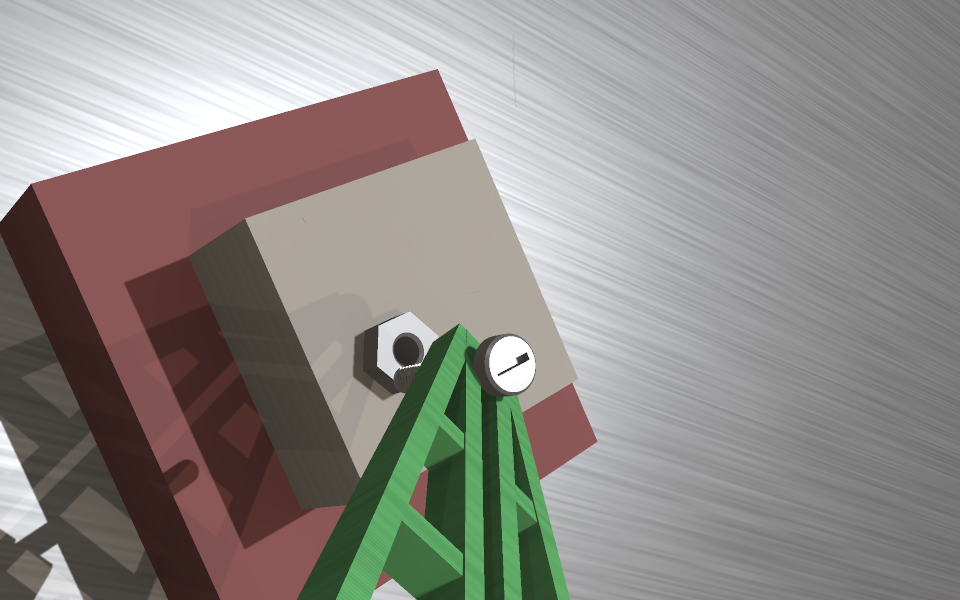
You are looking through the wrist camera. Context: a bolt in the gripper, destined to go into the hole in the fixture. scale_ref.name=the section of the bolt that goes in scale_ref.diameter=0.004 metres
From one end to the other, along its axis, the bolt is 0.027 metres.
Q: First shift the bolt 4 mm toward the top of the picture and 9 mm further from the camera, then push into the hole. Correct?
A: Not yet. Swing the bolt's back end 3° toward the top of the picture and 4° further from the camera, pivoting on its leading end. Then make that move, and slide it straight in.
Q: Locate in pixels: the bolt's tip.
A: (404, 380)
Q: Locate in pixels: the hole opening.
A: (408, 350)
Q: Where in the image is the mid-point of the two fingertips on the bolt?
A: (473, 361)
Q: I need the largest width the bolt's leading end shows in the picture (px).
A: 27 px
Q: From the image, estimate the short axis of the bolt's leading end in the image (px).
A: 23 px
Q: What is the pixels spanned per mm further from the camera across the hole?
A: 5.3
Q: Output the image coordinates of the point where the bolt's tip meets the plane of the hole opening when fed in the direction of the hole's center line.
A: (366, 390)
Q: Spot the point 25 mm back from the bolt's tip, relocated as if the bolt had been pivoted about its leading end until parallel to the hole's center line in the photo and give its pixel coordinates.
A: (509, 351)
